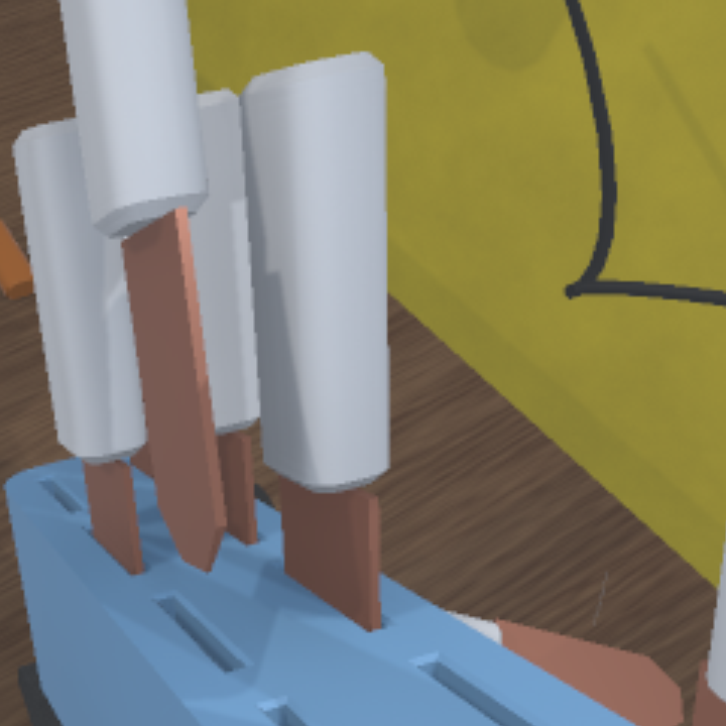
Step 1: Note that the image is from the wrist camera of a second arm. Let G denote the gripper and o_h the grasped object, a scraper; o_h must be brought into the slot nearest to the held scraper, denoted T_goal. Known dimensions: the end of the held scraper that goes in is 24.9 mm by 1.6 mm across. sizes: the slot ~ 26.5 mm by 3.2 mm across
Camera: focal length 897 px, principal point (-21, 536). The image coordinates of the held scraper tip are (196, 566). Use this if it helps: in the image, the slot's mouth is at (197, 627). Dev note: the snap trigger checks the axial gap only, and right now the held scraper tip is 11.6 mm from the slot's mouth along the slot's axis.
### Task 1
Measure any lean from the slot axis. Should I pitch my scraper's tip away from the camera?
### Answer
Yes.
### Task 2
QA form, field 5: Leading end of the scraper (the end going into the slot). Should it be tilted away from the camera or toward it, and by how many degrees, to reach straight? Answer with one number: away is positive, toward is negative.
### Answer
12°
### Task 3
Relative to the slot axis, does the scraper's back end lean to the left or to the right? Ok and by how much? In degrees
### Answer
left, 2°
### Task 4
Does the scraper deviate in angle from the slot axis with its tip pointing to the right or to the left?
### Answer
right
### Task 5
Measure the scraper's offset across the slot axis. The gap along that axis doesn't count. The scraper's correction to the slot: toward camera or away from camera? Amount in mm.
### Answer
Away from camera, 2 mm.
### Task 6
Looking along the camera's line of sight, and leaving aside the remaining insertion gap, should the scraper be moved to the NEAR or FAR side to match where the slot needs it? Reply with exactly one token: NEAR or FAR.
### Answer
FAR
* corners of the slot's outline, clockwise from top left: (155, 596), (173, 592), (247, 663), (227, 669)
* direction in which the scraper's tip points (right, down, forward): [0.17, 0.97, 0.17]
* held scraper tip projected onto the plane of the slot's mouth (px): (202, 633)
